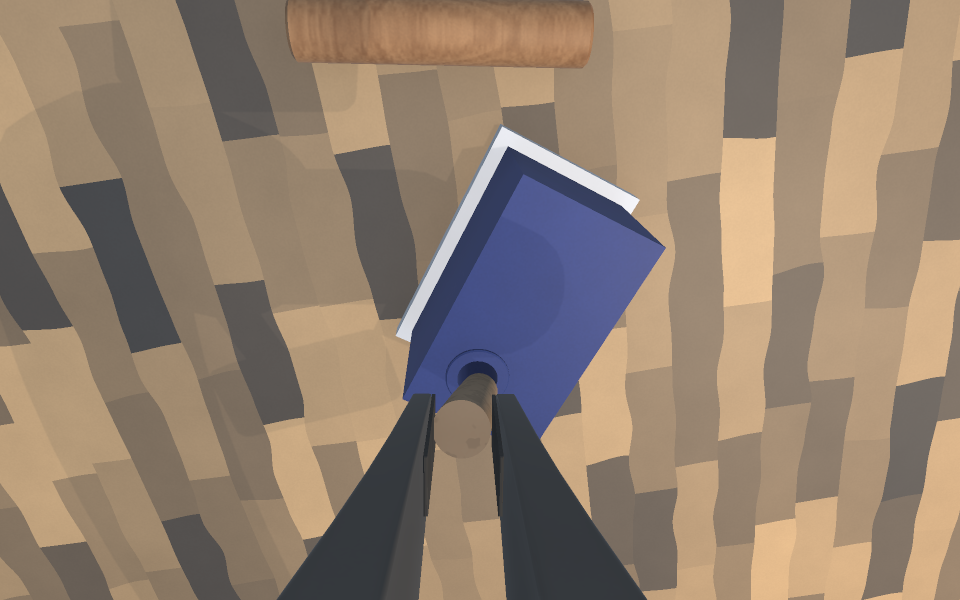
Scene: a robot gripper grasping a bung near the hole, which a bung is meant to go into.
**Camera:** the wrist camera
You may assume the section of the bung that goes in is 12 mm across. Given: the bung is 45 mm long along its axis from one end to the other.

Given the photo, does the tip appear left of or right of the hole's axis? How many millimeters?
0.2 mm right
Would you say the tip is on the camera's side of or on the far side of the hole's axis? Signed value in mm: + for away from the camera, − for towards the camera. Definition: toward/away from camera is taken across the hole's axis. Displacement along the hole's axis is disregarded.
-1.2
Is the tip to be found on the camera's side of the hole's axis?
Yes
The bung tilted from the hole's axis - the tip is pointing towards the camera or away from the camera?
Away
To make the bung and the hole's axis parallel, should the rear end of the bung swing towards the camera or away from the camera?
Away
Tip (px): (479, 391)
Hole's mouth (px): (477, 378)
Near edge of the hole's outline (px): (476, 361)
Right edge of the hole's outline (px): (497, 377)
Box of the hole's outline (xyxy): [457, 361, 497, 396]
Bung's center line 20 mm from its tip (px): (472, 405)
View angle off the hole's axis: 31°
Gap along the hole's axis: 9.2 mm
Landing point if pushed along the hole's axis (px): (477, 375)
